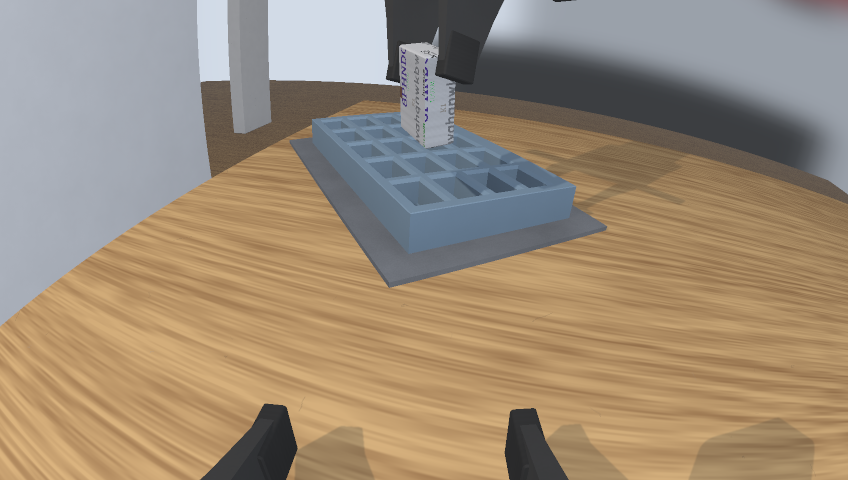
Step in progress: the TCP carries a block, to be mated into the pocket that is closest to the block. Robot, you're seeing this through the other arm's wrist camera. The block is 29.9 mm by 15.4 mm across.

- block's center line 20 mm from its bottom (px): (426, 99)

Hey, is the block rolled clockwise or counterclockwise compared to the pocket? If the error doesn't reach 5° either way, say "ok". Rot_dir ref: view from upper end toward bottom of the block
ok
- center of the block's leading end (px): (426, 135)

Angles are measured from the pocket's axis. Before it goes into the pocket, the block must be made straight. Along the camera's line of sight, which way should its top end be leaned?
Away from the camera
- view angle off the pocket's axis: 67°
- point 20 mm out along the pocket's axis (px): (420, 155)

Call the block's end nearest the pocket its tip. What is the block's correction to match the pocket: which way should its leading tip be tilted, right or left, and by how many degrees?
Left, 3 degrees

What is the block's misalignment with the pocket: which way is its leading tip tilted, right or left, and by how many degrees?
Right, 3 degrees
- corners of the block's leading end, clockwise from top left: (403, 128), (426, 124), (450, 144), (426, 149)
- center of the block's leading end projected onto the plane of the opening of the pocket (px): (422, 190)
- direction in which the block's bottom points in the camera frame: [0.00, 0.78, 0.63]

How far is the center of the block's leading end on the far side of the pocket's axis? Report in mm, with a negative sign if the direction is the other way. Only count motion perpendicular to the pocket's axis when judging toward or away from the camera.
-0.3

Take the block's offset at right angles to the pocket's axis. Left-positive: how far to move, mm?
2.3 mm

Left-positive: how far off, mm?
-2.3 mm

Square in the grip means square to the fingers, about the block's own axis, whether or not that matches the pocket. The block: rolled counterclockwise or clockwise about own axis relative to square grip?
clockwise
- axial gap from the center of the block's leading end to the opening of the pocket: 30.9 mm
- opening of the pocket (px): (418, 189)
